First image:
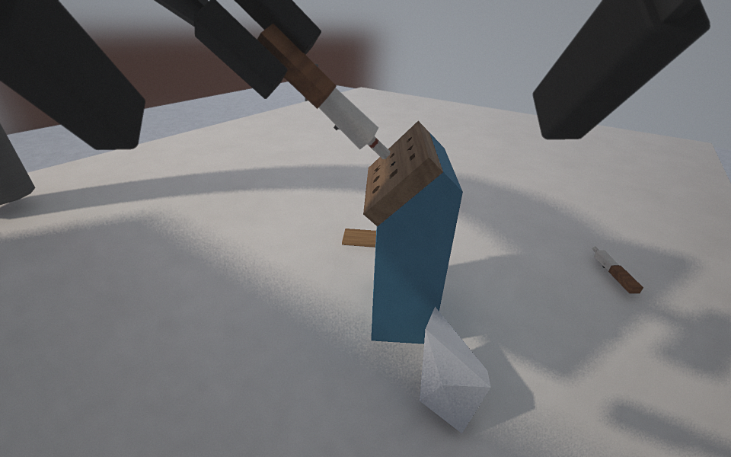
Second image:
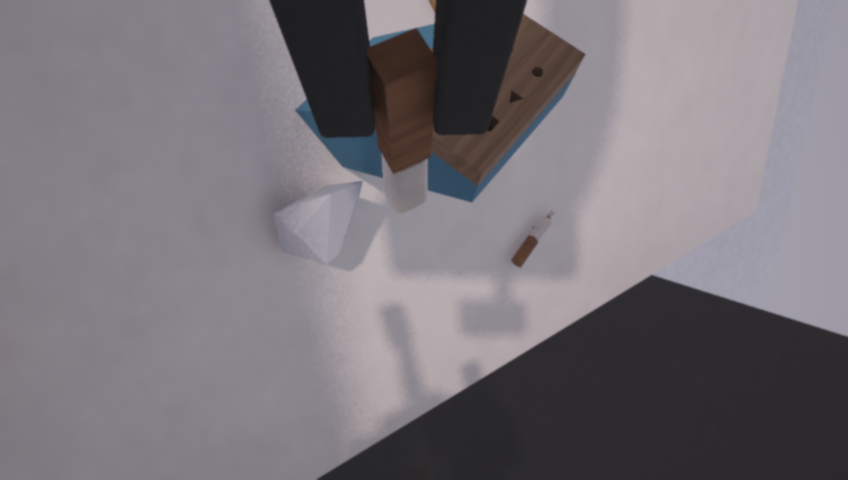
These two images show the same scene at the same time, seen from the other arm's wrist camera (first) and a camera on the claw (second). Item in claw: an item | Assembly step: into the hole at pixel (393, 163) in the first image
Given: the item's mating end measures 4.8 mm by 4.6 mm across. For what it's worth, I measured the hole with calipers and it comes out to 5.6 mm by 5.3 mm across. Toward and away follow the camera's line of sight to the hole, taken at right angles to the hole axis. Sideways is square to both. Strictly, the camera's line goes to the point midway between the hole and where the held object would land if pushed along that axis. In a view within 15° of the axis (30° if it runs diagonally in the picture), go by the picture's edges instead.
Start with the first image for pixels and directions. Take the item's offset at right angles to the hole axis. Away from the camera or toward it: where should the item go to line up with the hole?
Away from it

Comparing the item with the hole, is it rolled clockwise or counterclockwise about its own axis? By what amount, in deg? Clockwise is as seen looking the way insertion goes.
clockwise, 23°
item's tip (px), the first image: (387, 156)
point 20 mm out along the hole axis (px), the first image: (372, 143)
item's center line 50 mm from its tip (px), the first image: (301, 72)
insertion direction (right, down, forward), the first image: [0.72, 0.61, 0.33]
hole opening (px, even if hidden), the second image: (484, 76)
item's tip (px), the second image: (406, 207)
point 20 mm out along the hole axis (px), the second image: (492, 42)
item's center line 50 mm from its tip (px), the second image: (403, 119)
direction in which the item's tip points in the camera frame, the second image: [-0.03, 0.30, 0.95]
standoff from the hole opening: 28 mm
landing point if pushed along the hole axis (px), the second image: (407, 235)
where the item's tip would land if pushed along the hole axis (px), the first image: (427, 195)

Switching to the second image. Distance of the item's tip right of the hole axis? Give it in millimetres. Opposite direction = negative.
-21

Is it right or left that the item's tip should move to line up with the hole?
right
